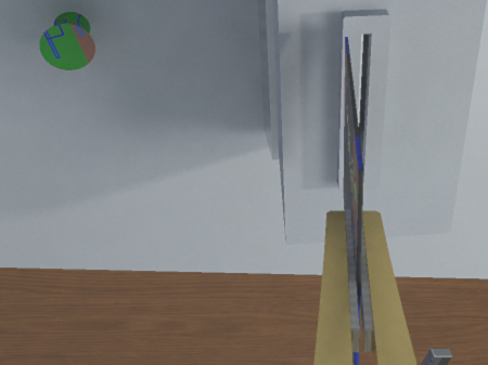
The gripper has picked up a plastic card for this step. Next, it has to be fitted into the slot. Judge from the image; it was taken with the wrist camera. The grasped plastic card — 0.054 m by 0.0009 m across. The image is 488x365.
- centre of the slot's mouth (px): [362, 110]
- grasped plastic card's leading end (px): [345, 119]
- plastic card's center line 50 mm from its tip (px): [351, 200]
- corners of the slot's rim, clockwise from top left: [363, 37], [369, 36], [362, 175], [357, 175]
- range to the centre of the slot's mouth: 20.5 cm
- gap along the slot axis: 0.63 cm
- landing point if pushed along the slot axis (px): [342, 108]
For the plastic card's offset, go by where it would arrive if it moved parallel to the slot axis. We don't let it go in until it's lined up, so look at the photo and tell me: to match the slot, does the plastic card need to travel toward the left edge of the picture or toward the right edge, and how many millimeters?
Toward the right edge, 6.1 mm
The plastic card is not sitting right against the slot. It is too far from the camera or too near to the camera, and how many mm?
Too near to the camera, by 3.0 mm.
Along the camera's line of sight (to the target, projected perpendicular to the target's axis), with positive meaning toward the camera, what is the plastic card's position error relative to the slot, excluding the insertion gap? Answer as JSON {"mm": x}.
{"mm": 3.0}
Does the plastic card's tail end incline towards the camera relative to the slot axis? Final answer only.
yes
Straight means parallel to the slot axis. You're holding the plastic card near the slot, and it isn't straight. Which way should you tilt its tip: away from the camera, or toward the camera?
toward
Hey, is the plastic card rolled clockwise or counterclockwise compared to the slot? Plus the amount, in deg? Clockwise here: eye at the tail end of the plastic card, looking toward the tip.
0°
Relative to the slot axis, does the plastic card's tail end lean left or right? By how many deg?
left, 3°
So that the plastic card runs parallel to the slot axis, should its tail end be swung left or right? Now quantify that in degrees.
right, 3°
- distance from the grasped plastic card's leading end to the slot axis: 0.68 cm
